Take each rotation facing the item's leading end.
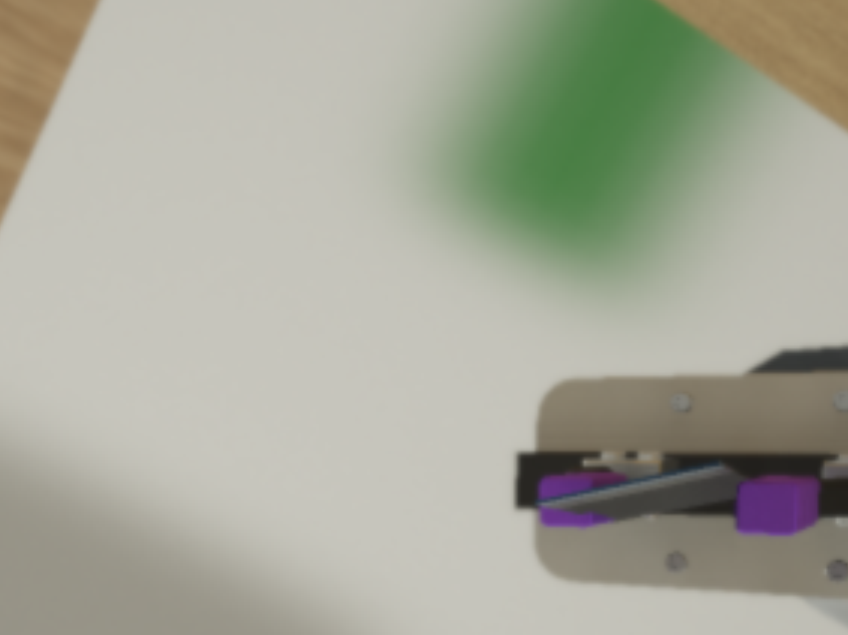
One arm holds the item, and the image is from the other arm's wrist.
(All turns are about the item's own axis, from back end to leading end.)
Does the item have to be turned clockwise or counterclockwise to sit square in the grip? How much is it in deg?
clockwise, 13.6°
